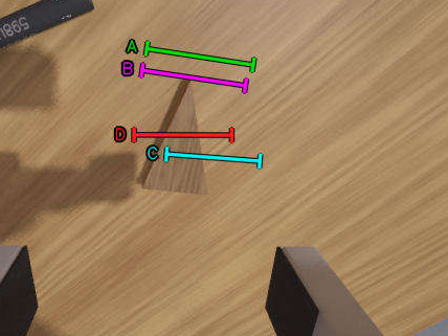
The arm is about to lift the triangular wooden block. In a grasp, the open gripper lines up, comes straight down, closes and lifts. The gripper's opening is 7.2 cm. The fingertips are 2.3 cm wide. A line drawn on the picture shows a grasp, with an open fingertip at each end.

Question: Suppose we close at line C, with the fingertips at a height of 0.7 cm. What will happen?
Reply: A finger hits the triangular wooden block on the way in.
